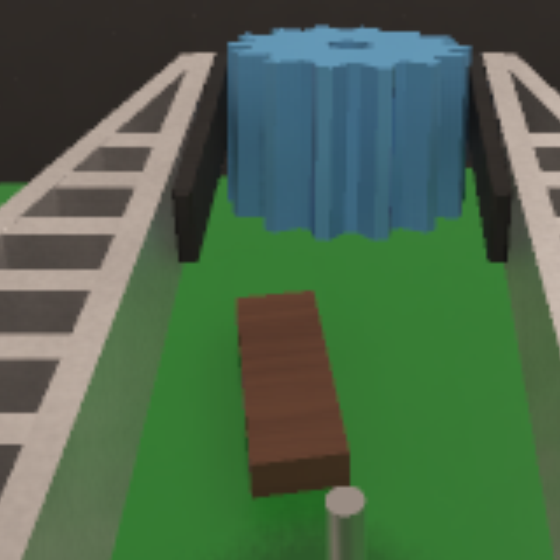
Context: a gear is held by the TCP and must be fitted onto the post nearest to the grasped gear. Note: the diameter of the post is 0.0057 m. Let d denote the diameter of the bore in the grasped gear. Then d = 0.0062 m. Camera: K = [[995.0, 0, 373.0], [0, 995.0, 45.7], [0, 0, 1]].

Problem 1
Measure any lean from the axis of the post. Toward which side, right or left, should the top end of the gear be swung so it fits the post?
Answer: left

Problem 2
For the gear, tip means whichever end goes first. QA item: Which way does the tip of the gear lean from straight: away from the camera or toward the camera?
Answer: The tip leans 9° toward the camera.

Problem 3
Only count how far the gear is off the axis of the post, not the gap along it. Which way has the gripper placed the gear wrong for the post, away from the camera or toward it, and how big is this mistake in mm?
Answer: Away from the camera, 8.4 mm.

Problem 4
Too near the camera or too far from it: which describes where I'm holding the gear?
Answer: Too far from it.
